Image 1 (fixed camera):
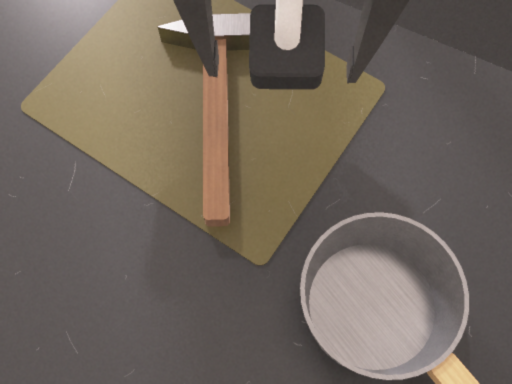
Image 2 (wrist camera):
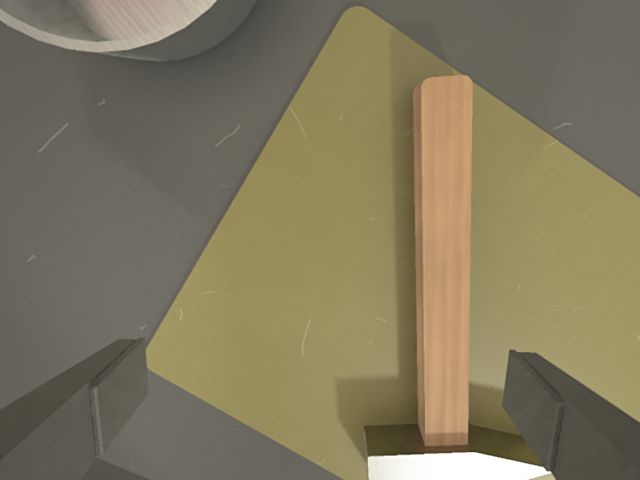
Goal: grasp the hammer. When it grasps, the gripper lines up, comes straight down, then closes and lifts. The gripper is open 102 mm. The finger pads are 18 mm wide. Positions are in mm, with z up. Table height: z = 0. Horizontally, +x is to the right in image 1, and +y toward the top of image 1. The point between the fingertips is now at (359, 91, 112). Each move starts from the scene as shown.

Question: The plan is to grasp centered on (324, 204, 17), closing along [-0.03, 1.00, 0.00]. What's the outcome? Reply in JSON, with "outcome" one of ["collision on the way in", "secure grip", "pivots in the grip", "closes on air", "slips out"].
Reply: {"outcome": "secure grip"}

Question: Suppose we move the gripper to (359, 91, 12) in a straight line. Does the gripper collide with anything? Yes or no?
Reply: Yes

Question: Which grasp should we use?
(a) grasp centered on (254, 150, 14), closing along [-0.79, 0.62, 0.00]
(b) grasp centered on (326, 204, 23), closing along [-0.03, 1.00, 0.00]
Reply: (b)
